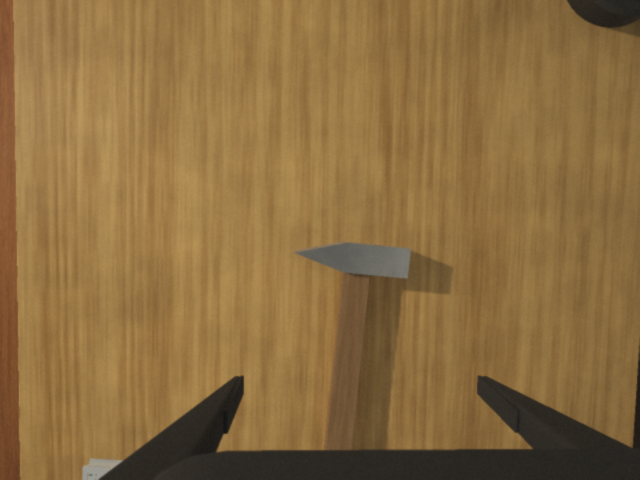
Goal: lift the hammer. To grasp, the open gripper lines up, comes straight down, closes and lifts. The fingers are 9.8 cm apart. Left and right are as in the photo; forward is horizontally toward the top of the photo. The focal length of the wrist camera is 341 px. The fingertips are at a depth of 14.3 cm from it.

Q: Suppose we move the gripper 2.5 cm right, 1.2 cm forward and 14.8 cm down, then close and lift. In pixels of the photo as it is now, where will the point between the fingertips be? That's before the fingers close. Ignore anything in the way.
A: [365, 289]

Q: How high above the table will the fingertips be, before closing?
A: 0.8 cm

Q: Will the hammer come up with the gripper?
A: Yes.
